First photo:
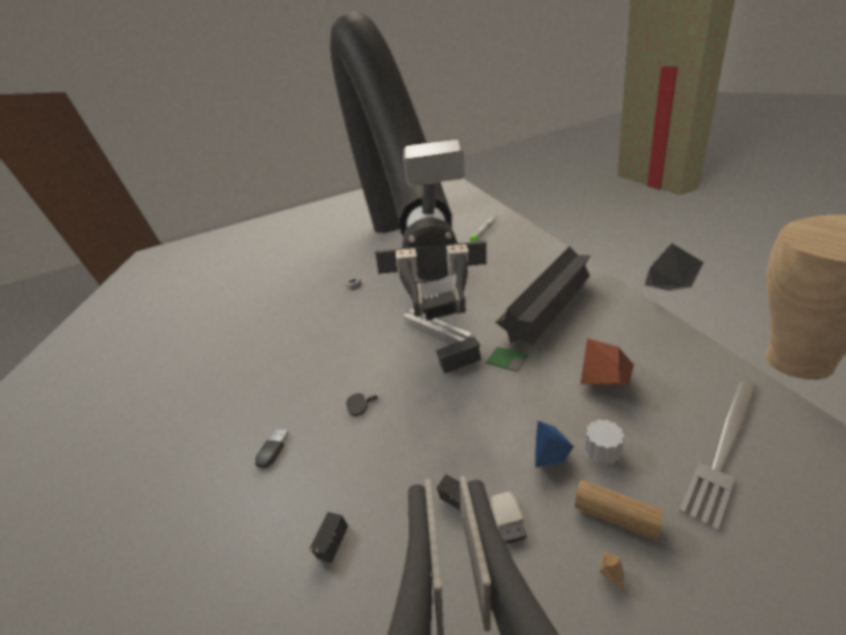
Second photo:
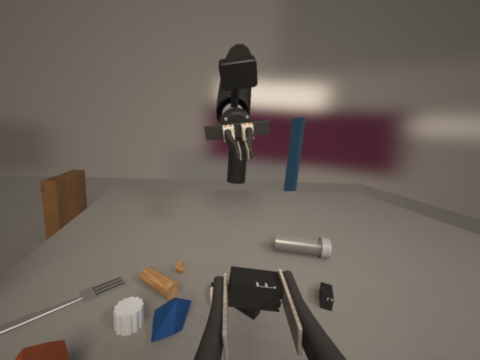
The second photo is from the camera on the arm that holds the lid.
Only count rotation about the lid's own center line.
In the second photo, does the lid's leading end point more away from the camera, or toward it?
Away

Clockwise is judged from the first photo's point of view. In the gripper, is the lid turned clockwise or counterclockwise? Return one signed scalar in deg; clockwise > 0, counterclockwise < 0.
-12

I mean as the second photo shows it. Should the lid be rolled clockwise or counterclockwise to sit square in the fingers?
Counterclockwise
